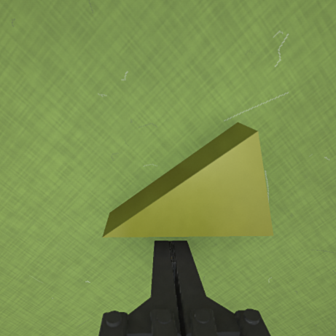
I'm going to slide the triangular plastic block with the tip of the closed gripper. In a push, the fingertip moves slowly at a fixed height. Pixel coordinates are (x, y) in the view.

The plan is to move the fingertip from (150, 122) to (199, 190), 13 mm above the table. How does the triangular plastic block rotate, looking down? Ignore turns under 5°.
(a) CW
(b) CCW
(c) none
c
